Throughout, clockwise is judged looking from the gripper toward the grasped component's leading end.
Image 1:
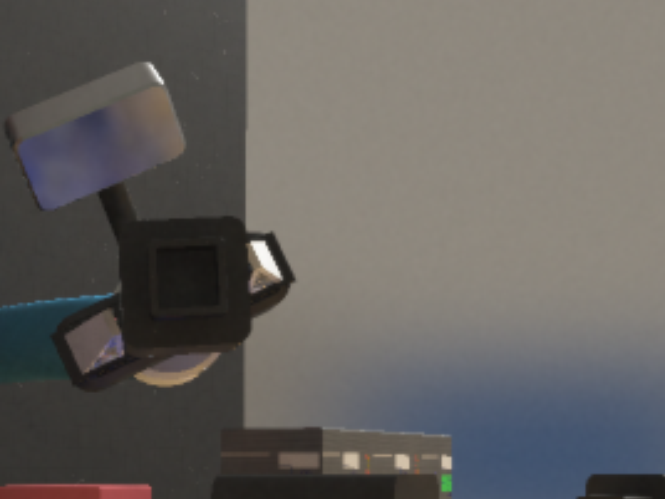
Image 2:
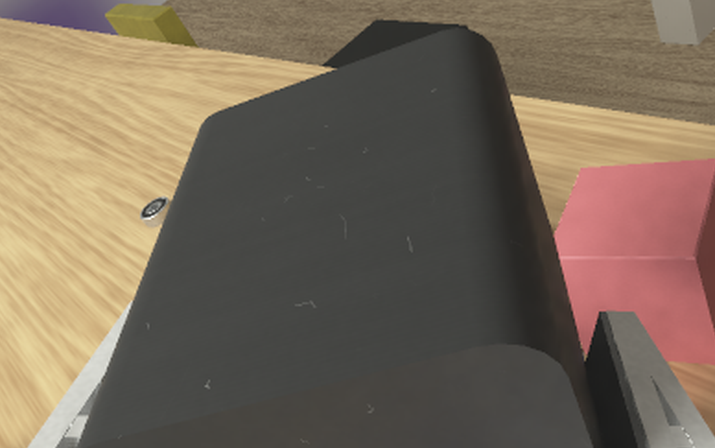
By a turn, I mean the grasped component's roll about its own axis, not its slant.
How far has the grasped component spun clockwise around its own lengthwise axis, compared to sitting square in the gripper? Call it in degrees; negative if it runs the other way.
-22

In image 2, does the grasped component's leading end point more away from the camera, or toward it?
away

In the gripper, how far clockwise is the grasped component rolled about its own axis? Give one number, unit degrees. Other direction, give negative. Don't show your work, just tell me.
-22
